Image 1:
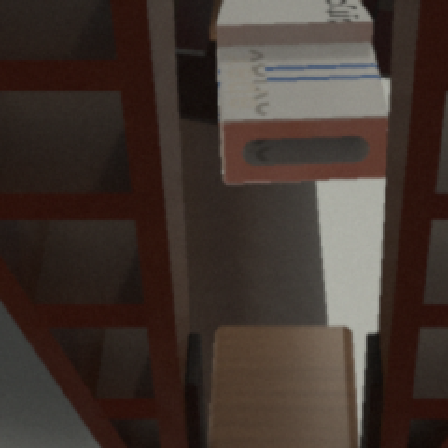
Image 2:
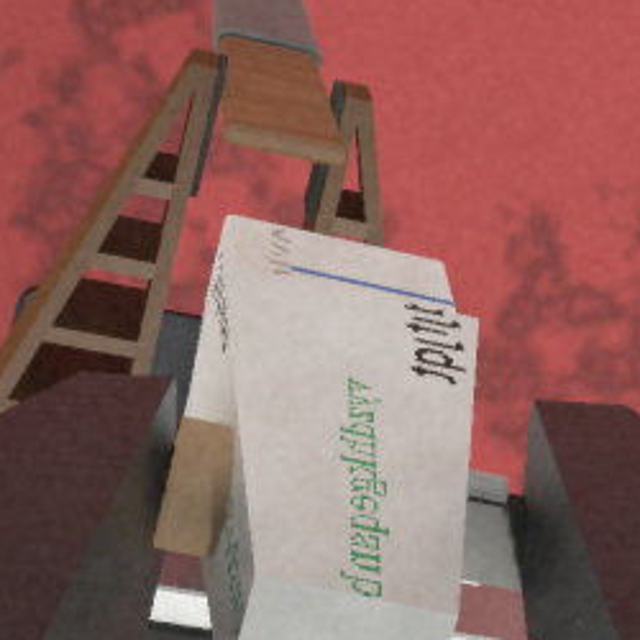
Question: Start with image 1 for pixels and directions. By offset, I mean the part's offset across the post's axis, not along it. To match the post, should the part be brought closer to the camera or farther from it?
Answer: Farther
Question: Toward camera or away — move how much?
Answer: 2.5 mm away from the camera.
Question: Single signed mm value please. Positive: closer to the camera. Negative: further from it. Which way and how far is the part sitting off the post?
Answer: 2.5
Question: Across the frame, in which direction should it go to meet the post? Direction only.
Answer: left
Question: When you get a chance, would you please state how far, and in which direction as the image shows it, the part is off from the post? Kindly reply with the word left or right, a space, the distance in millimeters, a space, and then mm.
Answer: right 2.9 mm
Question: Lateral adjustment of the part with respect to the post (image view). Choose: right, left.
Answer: Left
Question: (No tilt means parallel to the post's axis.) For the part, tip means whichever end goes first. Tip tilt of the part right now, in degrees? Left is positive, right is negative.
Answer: -3°
